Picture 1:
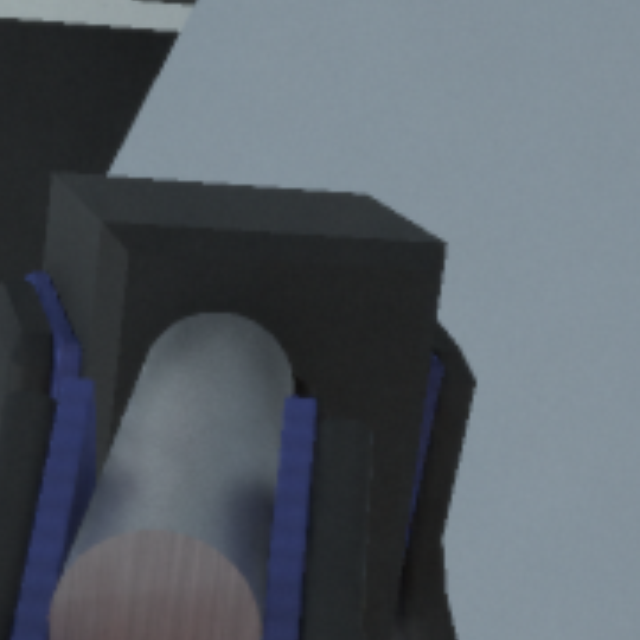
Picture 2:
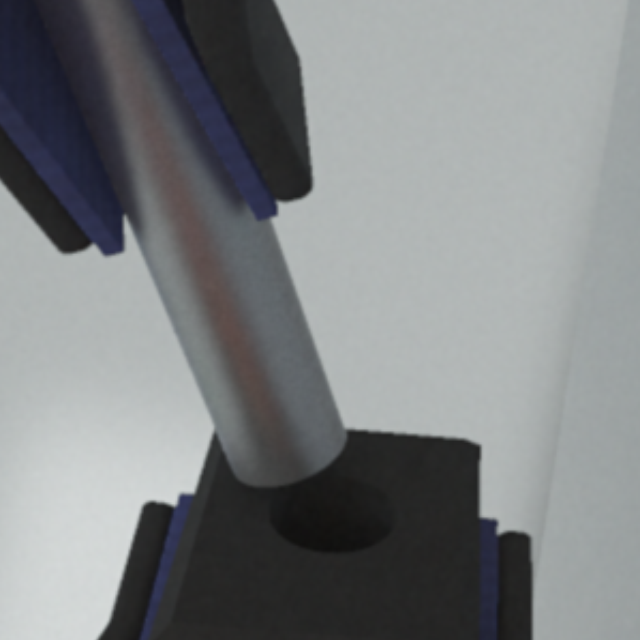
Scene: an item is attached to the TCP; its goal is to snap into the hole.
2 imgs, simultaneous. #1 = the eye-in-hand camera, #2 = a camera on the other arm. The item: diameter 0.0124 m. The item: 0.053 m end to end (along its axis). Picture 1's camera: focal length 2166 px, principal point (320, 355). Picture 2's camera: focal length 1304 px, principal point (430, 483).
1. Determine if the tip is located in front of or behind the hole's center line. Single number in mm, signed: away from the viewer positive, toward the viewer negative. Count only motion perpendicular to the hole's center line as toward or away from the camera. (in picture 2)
6
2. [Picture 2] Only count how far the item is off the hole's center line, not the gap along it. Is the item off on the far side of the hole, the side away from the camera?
Yes
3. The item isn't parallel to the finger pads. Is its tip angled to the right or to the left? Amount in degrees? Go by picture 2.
0.4° right
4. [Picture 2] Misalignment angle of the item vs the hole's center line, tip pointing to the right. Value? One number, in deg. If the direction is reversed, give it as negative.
18.7
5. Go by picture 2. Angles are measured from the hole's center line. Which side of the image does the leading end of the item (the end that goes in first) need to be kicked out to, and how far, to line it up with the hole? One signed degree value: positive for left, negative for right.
18.7°
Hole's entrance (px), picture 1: (259, 444)
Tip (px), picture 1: (217, 385)
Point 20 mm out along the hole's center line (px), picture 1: (330, 523)
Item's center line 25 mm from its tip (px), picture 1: (192, 481)
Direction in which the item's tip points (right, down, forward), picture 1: [0.02, -0.26, 0.97]
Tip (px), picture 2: (289, 449)
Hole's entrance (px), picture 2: (333, 513)
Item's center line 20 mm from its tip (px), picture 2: (224, 281)
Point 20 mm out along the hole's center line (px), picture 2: (340, 341)
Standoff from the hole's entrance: 3 mm
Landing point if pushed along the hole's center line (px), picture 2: (288, 475)
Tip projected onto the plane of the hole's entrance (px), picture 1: (207, 374)
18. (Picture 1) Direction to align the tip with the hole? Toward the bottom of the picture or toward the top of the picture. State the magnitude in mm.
7 mm down
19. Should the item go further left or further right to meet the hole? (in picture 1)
right
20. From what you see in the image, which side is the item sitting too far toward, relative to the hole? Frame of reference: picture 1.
The left
